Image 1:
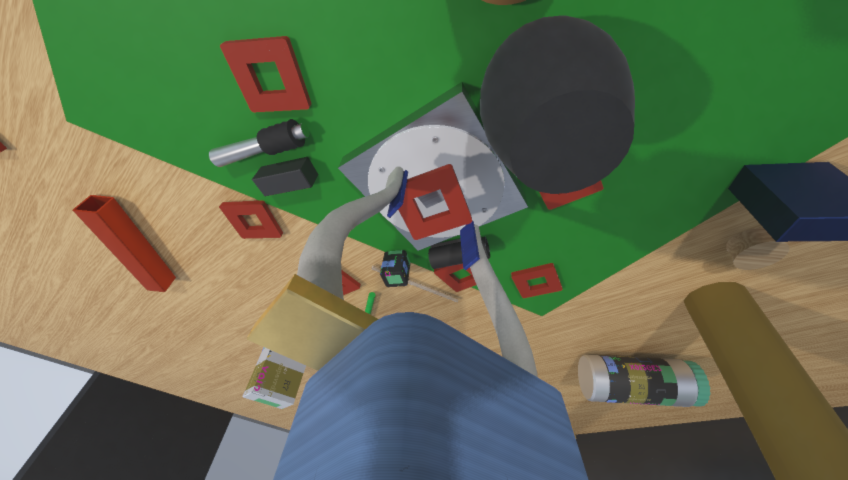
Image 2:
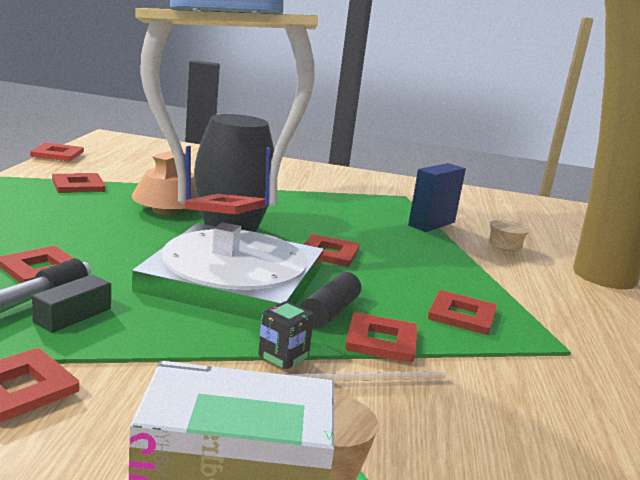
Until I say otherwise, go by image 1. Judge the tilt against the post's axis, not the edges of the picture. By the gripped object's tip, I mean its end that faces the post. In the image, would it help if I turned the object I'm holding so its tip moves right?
Yes
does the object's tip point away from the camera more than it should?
yes
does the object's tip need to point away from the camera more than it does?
no
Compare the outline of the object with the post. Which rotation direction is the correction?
Counterclockwise
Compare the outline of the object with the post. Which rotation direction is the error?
Clockwise
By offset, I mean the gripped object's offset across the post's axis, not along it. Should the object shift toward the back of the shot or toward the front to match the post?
Toward the back
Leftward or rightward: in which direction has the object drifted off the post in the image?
Rightward
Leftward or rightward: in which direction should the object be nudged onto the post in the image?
Leftward
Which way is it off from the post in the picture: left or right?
Right
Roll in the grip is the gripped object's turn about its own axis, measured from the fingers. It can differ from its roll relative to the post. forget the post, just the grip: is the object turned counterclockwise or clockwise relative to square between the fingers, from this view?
clockwise
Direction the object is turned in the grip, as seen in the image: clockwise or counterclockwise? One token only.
clockwise
